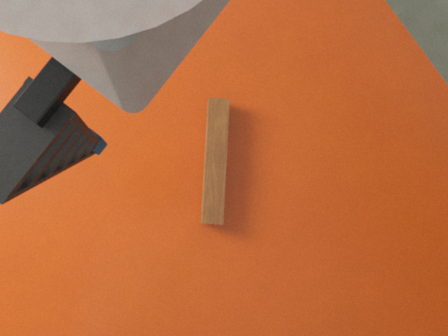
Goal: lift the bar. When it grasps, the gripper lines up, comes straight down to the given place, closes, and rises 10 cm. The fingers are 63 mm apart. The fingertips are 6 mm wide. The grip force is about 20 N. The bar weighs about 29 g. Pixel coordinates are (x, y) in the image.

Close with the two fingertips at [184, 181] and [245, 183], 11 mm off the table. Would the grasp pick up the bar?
Yes.
